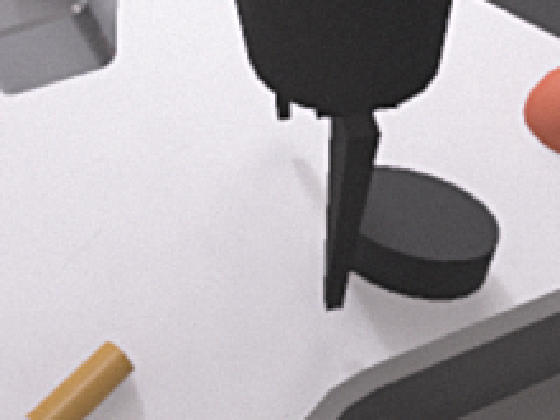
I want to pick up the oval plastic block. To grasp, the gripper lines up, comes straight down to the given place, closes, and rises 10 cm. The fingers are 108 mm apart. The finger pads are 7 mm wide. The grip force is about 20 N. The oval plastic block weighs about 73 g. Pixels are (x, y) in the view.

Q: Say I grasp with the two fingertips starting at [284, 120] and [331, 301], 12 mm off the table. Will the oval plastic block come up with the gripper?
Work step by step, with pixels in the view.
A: Way in: clear.
Between the pads: nothing. They close 4 mm to the side of it.
Answer: No.
